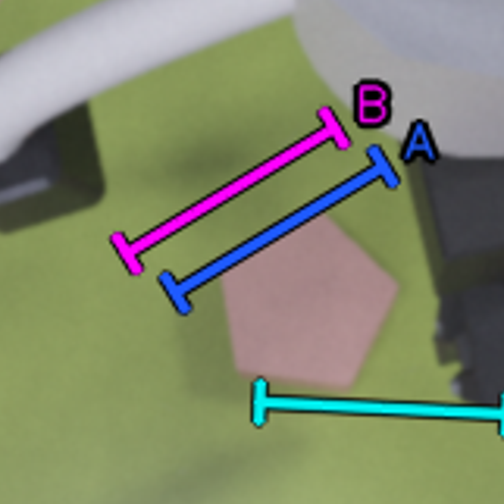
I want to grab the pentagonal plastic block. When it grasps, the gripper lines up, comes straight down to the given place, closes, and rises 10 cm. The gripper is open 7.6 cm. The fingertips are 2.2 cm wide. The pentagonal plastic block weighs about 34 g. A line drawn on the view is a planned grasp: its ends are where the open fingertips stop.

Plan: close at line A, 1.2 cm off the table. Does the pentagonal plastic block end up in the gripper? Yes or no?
Yes
